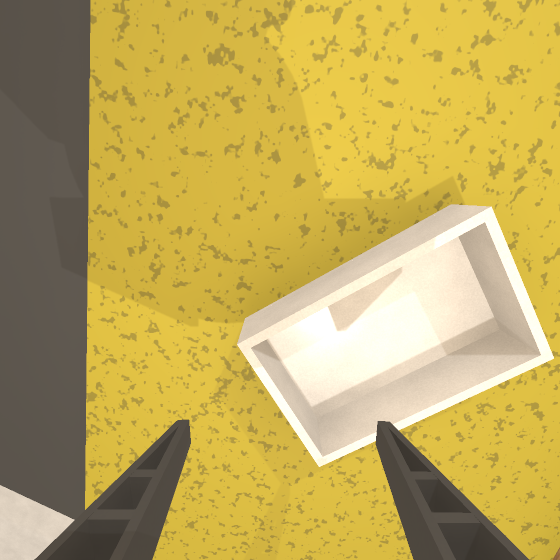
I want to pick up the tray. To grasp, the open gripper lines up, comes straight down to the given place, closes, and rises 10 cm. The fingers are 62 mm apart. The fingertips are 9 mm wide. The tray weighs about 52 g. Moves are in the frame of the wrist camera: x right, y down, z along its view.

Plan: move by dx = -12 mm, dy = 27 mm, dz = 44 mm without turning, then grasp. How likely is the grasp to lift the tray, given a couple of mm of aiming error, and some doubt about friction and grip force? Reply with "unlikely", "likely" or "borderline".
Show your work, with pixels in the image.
Open fingertips: [189, 445] and [322, 446]
Their height above the table: 21 mm
Way in: a finger hits the tray at [324, 456].
Answer: unlikely

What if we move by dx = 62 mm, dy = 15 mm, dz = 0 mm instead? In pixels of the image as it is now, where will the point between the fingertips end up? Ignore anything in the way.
[470, 477]

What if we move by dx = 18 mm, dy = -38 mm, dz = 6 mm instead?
[335, 316]

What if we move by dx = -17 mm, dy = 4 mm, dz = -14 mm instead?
[224, 466]
